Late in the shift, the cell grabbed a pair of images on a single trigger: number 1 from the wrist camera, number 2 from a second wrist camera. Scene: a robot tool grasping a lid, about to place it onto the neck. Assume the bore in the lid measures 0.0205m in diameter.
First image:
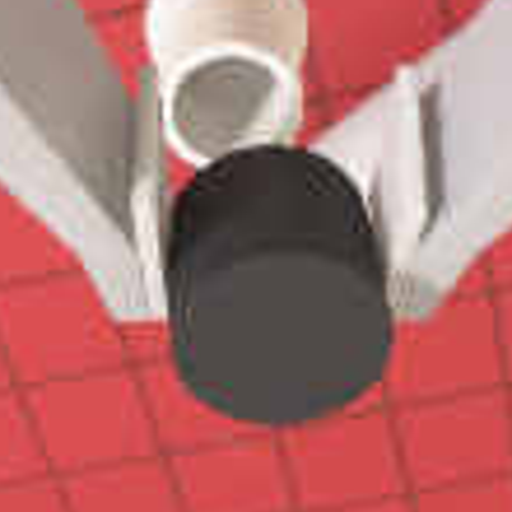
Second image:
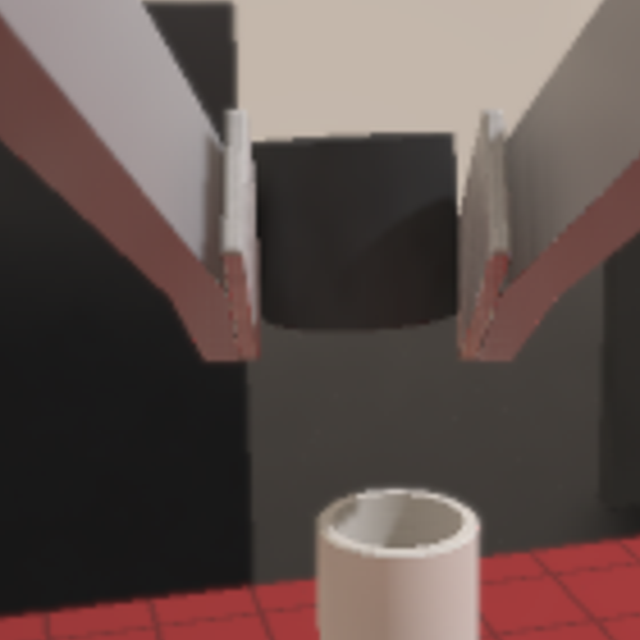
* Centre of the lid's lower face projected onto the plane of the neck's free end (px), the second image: (363, 509)
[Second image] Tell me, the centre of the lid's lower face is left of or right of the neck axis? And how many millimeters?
4.1 mm left
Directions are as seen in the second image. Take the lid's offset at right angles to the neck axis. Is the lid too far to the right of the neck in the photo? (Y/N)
N
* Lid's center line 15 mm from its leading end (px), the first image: (278, 308)
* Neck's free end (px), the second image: (397, 519)
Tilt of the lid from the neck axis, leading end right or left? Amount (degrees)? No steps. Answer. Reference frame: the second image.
2° right
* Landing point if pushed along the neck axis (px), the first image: (260, 132)
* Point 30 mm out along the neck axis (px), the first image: (235, 226)
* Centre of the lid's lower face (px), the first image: (268, 228)
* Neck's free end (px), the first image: (230, 110)
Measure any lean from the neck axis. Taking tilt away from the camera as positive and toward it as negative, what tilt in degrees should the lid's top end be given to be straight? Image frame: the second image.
-5°
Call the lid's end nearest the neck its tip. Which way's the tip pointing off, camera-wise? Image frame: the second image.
Toward the camera.
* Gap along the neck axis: 25.0 mm
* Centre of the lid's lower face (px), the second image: (361, 313)
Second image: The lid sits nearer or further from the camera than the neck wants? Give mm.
Further, 3.1 mm.
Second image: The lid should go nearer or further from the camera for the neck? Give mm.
Nearer, 3.1 mm.
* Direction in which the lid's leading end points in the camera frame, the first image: [-0.05, -0.59, 0.81]
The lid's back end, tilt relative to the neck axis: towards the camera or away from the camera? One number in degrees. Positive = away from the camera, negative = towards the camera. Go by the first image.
+5
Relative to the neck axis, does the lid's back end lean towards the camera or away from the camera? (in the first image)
Away
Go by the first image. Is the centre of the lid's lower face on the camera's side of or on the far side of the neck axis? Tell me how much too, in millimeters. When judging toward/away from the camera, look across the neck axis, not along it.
3.5 mm to the far side
